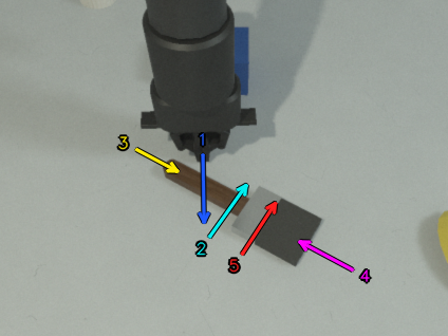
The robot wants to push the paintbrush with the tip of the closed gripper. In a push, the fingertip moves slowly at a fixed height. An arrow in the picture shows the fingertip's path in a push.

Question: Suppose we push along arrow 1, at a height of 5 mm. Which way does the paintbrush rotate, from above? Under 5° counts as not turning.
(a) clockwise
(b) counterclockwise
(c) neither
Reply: b
